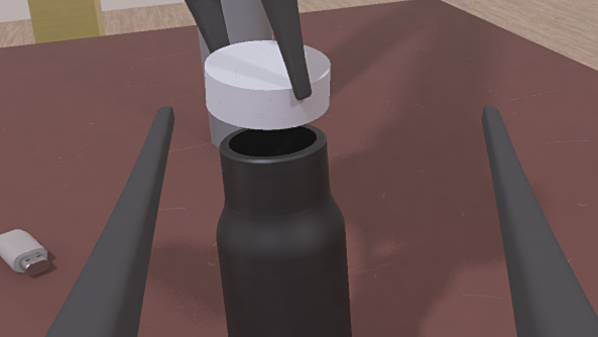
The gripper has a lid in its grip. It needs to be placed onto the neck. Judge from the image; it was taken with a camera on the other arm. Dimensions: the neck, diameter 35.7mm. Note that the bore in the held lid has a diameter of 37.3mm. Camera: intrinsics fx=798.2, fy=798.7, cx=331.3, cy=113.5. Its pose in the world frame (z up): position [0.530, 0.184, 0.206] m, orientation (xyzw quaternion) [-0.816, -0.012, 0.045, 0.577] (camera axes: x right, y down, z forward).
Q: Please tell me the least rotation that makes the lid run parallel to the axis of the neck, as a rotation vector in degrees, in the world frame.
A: [-7, -6, 0]
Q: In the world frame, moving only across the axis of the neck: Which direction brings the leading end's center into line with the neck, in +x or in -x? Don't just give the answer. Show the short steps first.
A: Move right ≈ 0.4 mm, along [0.98, 0.17, 0.00]
Move away from the camera ≈ -6.7 mm, along [-0.17, 0.98, 0.00]
x: 0.4 × 0.98 + -6.7 × -0.17 = 1.5 mm
Answer: +x
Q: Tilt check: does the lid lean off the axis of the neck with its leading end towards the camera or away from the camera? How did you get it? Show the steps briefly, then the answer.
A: Leading end at (268, 101)
10 mm back along its center line: (267, 74)
If it were straight, that would be at (265, 72)
The difference has a component of 1.1 px towards the camera
At about 0.84 px/mm, that's 1.1 / 0.84 = 1.3 mm
Its tail end leans asin(1.3 / 10) = 7° that way, so its leading end points away from the camera
Answer: Away
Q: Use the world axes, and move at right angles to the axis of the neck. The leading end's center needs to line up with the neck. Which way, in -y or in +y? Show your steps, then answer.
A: Move right ≈ 0.4 mm, along [0.98, 0.17, 0.00]
Move away from the camera ≈ -6.7 mm, along [-0.17, 0.98, 0.00]
y: 0.4 × 0.17 + -6.7 × 0.98 = -6.5 mm
Answer: -y
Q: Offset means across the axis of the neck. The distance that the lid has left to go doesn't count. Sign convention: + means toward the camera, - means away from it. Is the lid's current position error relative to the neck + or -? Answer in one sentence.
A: The error is -.
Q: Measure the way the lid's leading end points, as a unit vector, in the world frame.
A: [-0.10, 0.12, -0.99]
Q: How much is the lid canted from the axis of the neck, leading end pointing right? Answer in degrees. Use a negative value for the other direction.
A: -4
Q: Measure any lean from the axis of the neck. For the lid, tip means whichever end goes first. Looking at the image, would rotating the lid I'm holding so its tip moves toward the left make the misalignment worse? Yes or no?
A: Yes
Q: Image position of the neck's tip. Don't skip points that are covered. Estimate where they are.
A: (272, 139)
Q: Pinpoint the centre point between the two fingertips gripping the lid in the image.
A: (267, 97)
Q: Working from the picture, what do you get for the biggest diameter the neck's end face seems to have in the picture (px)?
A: 104 px
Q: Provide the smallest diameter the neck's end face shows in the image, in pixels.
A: 37 px
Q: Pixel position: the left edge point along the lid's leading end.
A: (206, 102)
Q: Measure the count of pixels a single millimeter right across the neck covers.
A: 3.0
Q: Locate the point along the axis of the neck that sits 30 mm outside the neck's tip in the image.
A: (264, 52)
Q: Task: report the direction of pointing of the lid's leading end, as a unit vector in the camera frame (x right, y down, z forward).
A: [-0.03, 0.89, 0.45]
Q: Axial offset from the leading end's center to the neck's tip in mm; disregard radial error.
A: 11.2 mm
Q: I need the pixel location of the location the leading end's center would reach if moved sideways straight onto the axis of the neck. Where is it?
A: (269, 107)
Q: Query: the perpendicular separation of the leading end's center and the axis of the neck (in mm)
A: 6.7 mm
